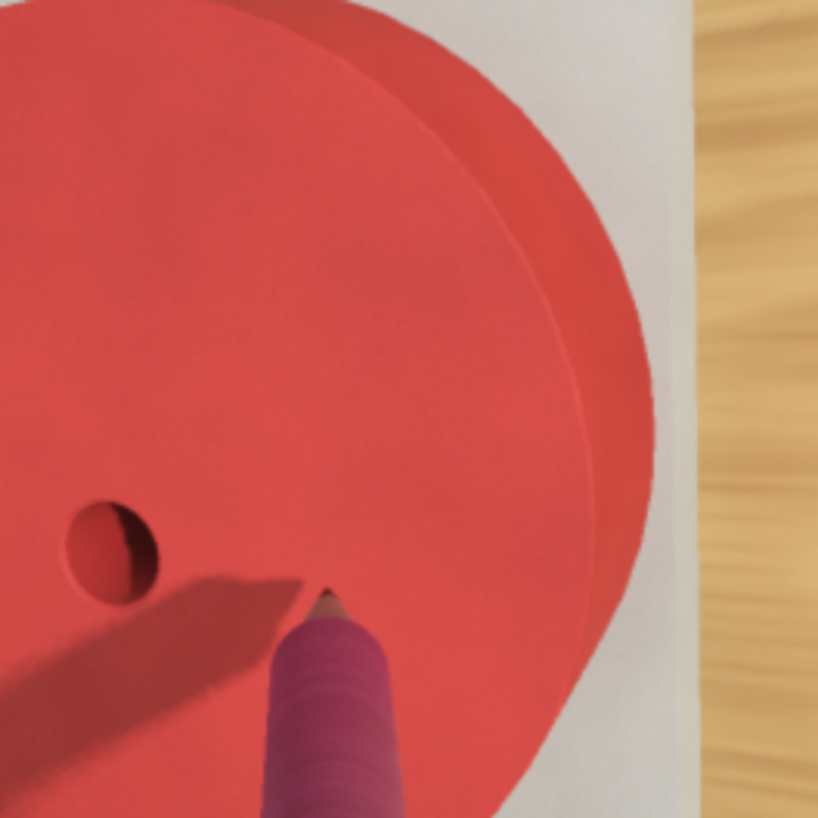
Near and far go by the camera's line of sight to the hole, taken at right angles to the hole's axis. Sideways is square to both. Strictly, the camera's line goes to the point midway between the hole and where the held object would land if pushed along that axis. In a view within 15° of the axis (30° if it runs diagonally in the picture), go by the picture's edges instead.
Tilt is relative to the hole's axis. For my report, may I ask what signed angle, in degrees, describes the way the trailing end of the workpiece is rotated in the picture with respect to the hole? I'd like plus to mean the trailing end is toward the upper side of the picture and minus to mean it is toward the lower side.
-12°
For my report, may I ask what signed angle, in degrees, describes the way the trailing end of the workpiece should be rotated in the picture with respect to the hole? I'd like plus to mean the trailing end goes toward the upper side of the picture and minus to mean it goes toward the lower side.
+12°
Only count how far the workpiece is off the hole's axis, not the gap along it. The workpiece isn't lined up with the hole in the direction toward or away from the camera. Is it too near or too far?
Too near
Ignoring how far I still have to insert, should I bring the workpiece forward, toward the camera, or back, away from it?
I should bring it back.
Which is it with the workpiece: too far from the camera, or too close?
Too close to the camera, 26.5 mm.
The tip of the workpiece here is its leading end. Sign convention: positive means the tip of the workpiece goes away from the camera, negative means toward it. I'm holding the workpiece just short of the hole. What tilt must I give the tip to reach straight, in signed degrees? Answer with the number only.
-18
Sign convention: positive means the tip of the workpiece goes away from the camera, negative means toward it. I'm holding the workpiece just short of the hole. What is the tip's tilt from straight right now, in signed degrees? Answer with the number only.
18
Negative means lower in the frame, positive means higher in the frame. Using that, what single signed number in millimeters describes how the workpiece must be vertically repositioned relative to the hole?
+19.7 mm
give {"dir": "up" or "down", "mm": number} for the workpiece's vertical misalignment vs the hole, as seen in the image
{"dir": "down", "mm": 19.7}
